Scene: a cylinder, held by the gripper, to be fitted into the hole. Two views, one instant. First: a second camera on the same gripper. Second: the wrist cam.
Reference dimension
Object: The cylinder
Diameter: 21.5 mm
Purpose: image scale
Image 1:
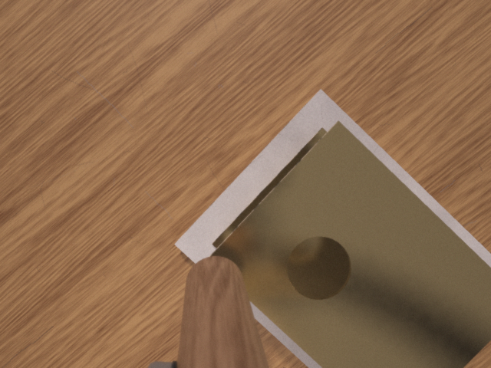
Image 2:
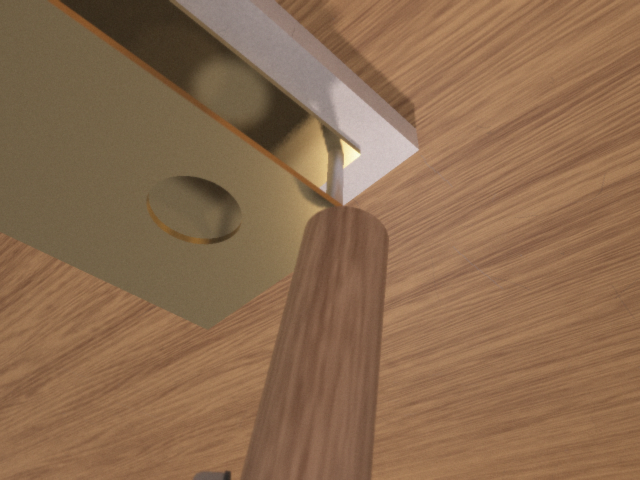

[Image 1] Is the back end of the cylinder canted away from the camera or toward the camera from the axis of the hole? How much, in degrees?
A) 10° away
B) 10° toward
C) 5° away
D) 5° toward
C
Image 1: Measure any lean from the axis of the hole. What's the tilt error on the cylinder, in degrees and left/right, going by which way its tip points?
5° left
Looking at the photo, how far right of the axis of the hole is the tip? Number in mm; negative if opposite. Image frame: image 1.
-41.2
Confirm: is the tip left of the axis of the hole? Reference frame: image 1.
yes
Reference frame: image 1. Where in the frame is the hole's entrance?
(319, 268)
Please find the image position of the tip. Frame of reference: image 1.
(214, 281)
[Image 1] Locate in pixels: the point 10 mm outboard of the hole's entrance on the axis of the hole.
(324, 275)
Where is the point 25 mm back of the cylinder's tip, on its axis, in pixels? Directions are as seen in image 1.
(217, 311)
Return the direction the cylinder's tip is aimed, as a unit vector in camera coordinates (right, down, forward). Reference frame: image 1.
[-0.11, -0.12, 0.99]
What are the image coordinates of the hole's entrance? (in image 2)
(194, 212)
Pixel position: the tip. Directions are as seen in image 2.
(346, 233)
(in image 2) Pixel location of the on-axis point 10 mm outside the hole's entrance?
(186, 239)
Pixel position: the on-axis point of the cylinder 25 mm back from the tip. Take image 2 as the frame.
(334, 310)
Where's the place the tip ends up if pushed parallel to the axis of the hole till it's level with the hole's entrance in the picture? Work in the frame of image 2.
(347, 208)
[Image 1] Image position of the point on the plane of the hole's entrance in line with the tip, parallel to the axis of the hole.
(216, 274)
